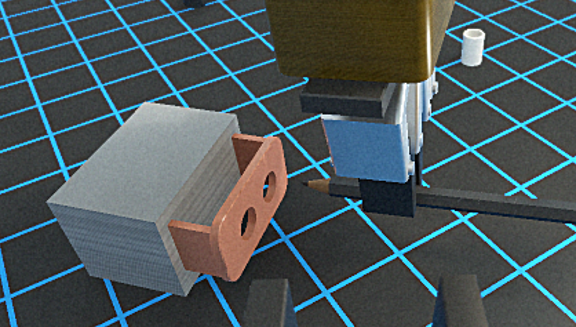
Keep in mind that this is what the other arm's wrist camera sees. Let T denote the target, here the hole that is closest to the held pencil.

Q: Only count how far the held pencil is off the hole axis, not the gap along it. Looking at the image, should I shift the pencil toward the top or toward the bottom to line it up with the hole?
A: Shift it toward the bottom of the image.

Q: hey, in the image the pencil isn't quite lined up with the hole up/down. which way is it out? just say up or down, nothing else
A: up

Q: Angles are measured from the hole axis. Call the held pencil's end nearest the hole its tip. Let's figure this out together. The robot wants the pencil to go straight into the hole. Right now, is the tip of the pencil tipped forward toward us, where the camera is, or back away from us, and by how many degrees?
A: Back away from us, 1.6 degrees.

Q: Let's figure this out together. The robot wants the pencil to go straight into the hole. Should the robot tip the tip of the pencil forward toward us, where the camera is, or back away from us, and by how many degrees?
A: Forward toward us, 1.6 degrees.

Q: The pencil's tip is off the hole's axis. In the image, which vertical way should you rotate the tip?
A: Up

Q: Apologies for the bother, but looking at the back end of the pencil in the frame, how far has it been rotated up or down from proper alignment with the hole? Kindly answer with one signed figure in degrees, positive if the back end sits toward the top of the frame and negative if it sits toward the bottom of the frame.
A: +2.7°
